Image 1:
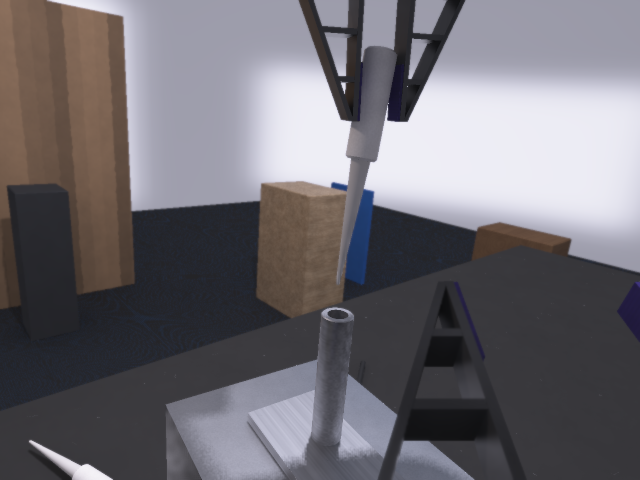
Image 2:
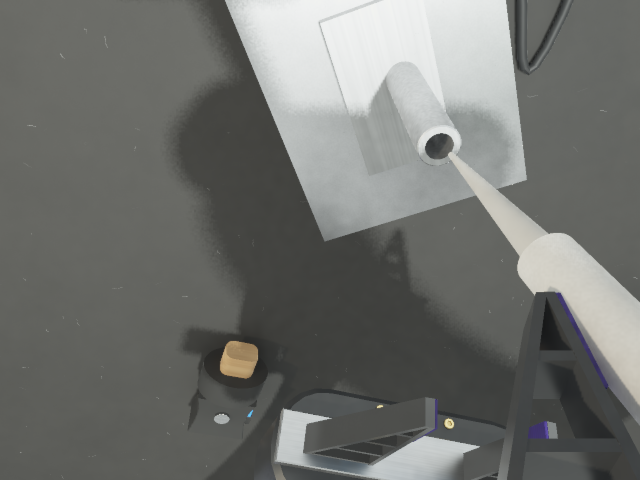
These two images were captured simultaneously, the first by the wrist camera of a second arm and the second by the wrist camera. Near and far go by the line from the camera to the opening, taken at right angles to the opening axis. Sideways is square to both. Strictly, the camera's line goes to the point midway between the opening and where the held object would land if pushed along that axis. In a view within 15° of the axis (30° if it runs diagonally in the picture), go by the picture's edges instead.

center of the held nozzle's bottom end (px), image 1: (337, 284)
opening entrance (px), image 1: (337, 314)
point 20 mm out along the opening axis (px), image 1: (342, 270)
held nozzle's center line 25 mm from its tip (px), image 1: (348, 227)
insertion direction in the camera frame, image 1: [-0.08, 0.96, 0.27]
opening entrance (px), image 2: (439, 146)
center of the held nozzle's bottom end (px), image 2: (450, 154)
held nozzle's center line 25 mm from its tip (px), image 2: (487, 194)
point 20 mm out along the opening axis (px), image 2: (456, 177)
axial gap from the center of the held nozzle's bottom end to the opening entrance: 12 mm
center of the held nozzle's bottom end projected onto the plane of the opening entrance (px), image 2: (440, 136)
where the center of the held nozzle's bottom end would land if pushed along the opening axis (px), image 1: (335, 310)
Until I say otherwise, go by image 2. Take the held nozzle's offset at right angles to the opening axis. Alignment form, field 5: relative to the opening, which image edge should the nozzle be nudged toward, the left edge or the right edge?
Left edge
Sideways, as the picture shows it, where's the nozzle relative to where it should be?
Too far right
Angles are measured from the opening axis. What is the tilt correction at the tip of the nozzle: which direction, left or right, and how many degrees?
Right, 7°
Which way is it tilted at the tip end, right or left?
left
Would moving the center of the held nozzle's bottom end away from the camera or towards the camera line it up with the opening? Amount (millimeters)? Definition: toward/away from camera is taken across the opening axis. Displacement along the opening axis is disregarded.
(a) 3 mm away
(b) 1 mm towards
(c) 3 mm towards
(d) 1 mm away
a
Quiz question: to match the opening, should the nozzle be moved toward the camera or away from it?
Away from it
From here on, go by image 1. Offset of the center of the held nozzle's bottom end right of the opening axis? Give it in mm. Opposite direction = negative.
-1
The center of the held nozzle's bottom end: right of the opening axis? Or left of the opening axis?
left
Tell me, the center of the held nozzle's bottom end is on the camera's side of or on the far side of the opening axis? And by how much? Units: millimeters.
3 mm to the far side
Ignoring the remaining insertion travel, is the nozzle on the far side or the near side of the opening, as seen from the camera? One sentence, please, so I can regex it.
It is on the far side.
